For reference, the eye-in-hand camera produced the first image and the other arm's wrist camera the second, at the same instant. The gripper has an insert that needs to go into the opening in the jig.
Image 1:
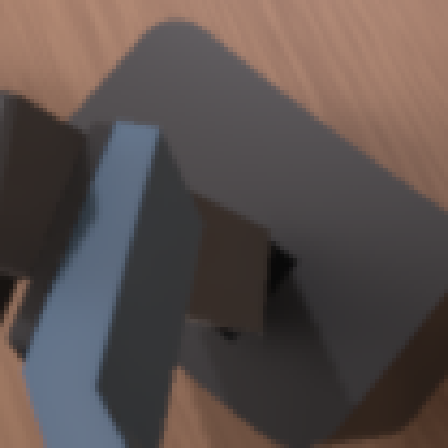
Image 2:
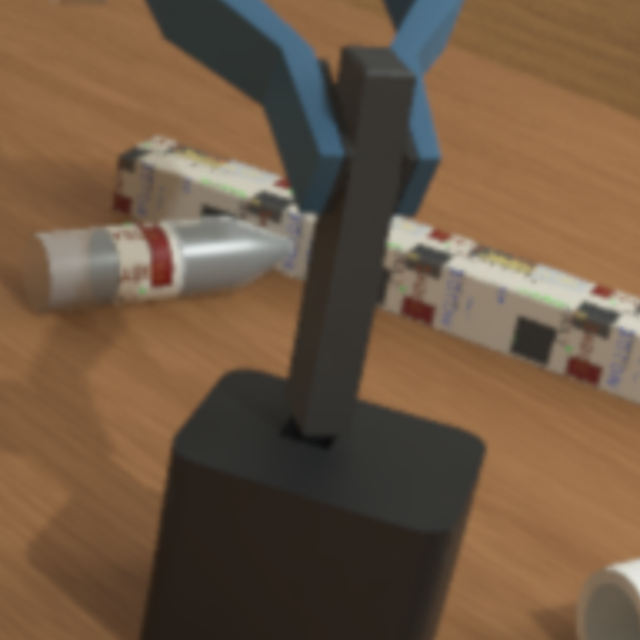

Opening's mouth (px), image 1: (235,278)
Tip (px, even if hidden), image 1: (231,277)
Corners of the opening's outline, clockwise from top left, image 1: (240,214), (299,261), (232,343), (173,293)
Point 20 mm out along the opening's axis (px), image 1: (180,259)
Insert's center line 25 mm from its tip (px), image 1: (159,251)
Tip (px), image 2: (316,418)
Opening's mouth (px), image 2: (314,425)
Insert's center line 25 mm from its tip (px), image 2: (338,298)
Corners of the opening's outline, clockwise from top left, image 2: (300,401), (349,415), (328,450), (278,435)
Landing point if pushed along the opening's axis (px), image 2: (314,425)
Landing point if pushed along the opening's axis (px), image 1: (236,278)
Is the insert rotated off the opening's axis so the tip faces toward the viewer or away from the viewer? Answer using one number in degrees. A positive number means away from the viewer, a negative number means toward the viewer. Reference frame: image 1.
0
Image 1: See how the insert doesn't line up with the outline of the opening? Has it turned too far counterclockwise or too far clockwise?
counterclockwise
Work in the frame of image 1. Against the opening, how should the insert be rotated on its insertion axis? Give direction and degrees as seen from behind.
Clockwise 33°
